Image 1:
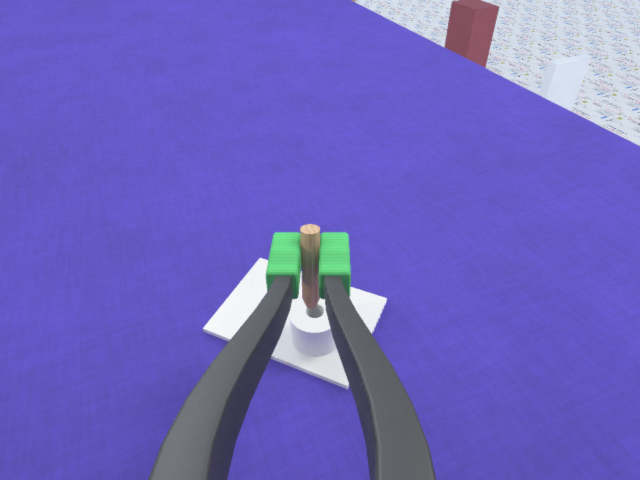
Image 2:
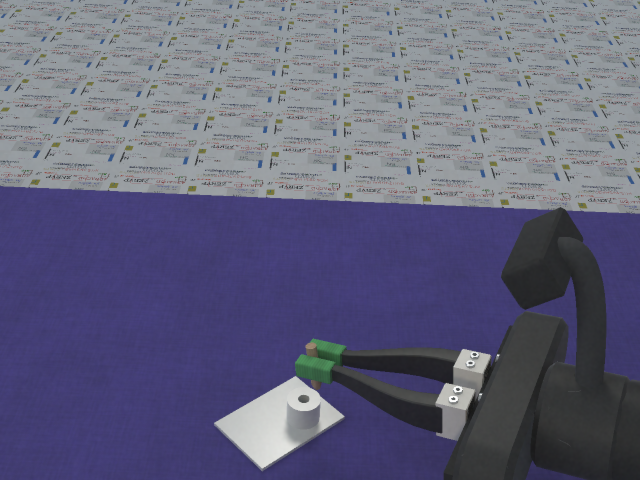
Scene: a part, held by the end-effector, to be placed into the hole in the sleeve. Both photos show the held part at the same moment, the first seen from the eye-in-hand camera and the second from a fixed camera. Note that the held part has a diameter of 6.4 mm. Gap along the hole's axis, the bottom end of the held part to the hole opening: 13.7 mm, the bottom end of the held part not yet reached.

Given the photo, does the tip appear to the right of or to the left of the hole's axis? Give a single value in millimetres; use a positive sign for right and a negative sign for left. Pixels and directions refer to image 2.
+8
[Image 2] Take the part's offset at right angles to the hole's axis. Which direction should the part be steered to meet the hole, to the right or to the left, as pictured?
It should be steered to the left.
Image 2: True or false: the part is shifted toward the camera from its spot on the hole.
True
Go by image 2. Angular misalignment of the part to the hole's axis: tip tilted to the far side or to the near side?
Near side
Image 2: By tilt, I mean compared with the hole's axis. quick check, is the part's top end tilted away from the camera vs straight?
yes
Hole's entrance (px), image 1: (314, 310)
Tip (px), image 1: (311, 305)
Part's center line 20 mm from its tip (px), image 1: (310, 258)
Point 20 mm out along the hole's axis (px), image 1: (313, 275)
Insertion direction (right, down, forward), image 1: [0.02, 0.75, 0.66]
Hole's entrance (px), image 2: (303, 398)
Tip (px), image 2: (317, 387)
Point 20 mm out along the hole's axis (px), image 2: (304, 374)
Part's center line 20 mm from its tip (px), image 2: (313, 361)
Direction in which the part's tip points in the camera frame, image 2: [0.12, 0.87, 0.49]
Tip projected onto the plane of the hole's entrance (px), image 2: (316, 404)
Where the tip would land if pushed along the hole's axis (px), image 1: (312, 329)
